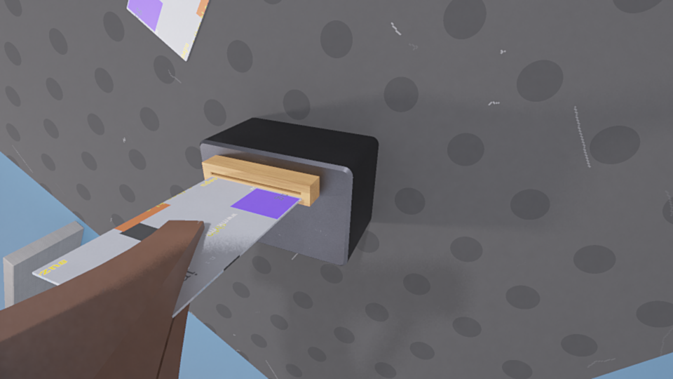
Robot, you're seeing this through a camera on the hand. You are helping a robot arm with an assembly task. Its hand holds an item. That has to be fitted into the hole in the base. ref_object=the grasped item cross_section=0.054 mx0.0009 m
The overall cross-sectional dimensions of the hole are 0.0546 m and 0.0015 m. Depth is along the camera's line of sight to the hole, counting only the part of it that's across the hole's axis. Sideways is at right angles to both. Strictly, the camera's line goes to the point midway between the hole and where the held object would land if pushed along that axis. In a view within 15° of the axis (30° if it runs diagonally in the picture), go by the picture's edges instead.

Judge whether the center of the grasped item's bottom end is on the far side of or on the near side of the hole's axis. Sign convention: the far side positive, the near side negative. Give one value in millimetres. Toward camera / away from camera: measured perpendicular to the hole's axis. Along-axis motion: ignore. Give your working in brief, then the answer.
Tip at [254, 187], hole at [253, 183]
Gap along the axis ≈ 3.2 mm
Pushed straight in, it lands at [258, 184]
Its miss has a component of 2.9 px to the near side
Scale that way ≈ 1.41 px/mm
Offset = 2.9 / 1.41 = 2.1 mm
Answer: -2.1
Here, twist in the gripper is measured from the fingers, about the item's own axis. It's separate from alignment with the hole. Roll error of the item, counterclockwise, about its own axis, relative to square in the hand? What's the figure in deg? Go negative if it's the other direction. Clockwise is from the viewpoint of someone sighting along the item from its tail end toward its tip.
0
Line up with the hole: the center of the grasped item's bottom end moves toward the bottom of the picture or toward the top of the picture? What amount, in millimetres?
up, 1.9 mm
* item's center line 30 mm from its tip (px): [215, 214]
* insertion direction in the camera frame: [0.36, -0.43, 0.82]
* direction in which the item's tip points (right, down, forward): [0.37, -0.40, 0.84]
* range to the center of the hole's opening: 18.3 cm
